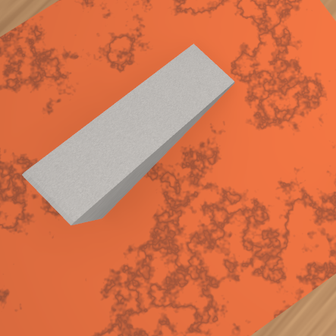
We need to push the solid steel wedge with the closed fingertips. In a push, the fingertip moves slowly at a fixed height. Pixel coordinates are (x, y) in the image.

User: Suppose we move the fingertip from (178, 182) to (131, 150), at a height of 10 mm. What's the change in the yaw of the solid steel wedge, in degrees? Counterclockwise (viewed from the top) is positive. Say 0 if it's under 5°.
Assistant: 0
